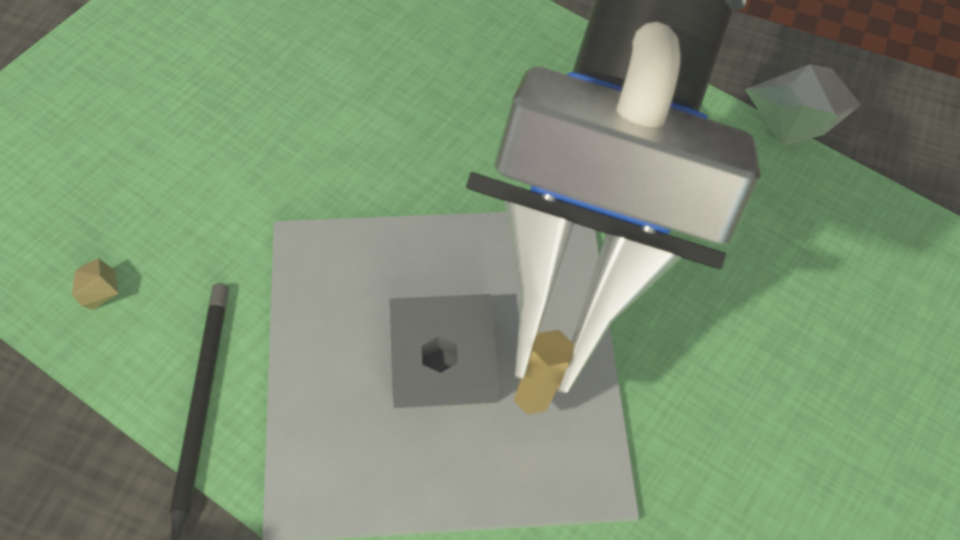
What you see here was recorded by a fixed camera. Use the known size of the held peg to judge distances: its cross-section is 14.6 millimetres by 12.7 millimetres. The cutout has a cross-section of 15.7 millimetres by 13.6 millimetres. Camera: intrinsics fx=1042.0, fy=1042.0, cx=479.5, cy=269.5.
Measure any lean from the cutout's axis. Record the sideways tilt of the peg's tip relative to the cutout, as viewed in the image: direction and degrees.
Left, 6°

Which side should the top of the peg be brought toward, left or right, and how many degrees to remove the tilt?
Left, 6°

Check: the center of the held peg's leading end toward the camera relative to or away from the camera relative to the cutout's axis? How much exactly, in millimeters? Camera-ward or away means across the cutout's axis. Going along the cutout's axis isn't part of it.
toward, 15.5 mm

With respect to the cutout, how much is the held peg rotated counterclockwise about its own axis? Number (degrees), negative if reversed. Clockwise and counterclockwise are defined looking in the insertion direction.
-20

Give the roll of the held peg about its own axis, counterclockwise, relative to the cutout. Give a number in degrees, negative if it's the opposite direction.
-20
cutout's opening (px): (439, 354)
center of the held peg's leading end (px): (532, 397)
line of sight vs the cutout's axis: 26°
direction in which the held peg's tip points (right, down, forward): [-0.13, 0.52, 0.85]
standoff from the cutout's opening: 2.8 mm
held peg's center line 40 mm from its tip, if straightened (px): (541, 348)
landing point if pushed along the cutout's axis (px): (531, 400)
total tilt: 6°
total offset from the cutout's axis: 39.1 mm
